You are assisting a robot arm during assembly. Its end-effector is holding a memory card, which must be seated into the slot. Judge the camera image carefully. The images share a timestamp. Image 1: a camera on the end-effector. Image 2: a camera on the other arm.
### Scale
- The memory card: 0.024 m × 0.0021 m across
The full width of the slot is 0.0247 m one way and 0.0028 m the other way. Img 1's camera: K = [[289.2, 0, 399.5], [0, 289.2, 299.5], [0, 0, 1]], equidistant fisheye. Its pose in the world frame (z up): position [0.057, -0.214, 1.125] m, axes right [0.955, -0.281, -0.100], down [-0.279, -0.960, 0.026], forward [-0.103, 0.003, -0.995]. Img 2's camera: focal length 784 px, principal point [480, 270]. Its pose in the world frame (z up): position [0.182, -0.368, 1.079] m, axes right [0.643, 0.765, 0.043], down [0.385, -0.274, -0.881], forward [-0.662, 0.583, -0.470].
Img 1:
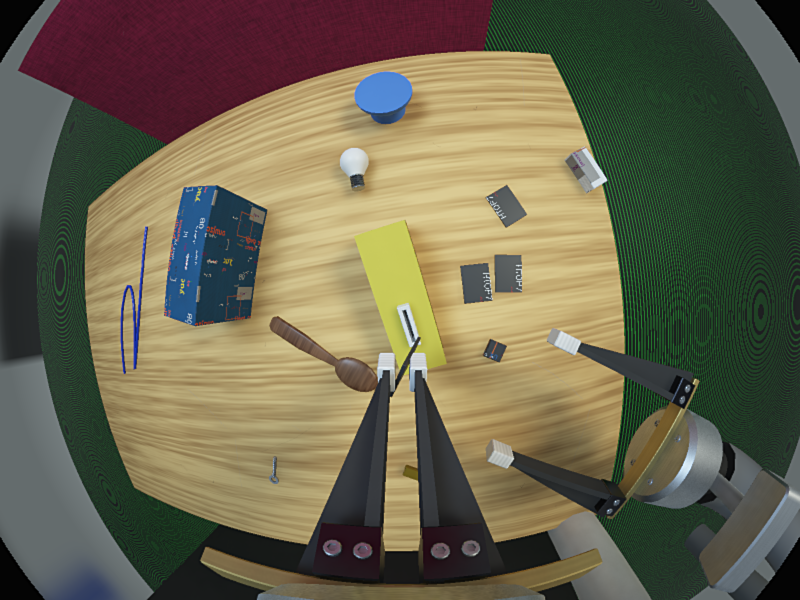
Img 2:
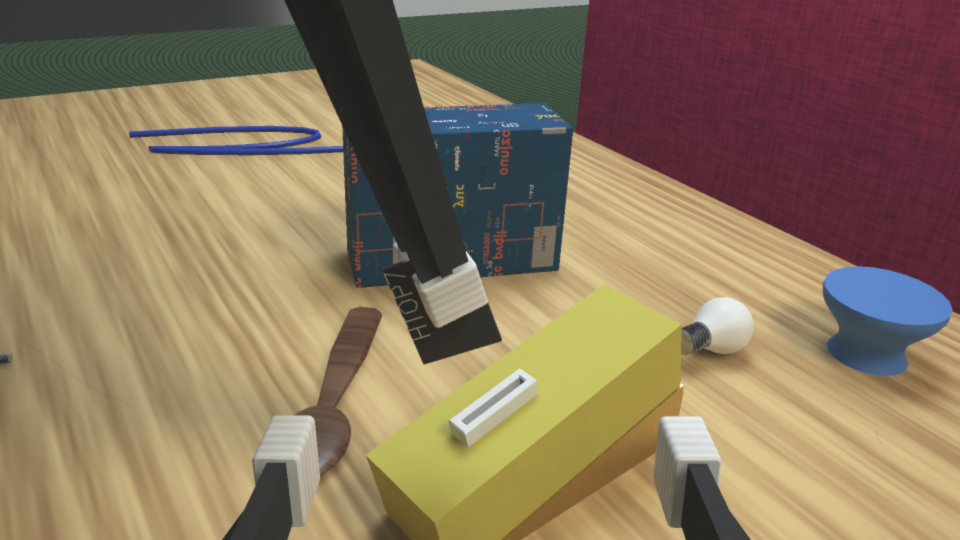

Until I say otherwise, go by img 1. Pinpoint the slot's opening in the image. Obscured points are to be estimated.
[409, 326]

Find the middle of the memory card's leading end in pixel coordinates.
[412, 352]

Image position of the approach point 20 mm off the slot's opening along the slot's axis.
[409, 338]

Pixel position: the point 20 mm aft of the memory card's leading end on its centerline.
[403, 369]

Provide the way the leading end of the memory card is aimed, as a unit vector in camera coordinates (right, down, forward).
[0.30, -0.34, 0.89]

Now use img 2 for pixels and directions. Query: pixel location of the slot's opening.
[493, 399]

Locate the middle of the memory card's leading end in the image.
[462, 351]

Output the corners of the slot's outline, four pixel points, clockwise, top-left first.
[460, 419], [518, 376], [524, 380], [466, 424]

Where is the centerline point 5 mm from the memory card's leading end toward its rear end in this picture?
[456, 337]

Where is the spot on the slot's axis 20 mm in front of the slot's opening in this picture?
[484, 353]

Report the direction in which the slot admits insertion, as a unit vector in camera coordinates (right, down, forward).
[0.14, 0.79, 0.60]

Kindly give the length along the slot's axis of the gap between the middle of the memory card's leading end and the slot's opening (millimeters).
25.9

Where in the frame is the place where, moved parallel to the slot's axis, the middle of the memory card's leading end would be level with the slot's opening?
[475, 412]

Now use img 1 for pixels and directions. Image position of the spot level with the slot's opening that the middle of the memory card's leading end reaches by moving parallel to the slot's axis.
[412, 336]

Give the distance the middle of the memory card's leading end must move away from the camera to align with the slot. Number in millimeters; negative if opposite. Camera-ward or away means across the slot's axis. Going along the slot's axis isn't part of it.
-7.0

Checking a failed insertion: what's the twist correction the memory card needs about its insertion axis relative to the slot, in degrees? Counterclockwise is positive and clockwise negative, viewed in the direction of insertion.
38°

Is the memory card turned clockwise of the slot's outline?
Yes.

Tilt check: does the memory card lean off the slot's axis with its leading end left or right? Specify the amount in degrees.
16 deg right

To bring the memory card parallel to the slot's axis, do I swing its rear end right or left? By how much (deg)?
16 deg right

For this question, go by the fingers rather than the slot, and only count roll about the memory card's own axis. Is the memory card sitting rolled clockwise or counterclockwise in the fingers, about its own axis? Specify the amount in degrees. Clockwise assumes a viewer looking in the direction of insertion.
20 deg clockwise

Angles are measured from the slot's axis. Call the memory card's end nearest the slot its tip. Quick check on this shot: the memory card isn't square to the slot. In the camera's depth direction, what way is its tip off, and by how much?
Toward the camera, 5°

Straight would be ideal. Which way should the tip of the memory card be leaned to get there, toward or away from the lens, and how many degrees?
Away from the lens, 5°
